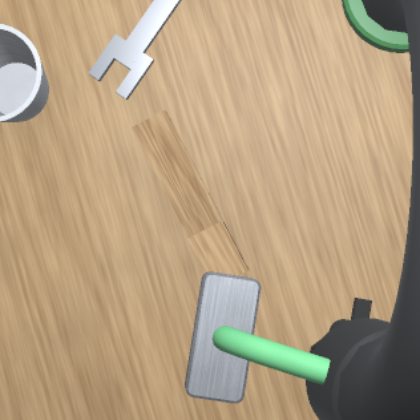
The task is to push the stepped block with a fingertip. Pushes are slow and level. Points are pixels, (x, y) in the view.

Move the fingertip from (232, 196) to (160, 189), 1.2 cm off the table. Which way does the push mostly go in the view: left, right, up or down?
left

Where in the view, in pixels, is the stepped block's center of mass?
(200, 219)

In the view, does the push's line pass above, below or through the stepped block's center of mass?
Above it

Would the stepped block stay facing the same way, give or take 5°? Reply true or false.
false
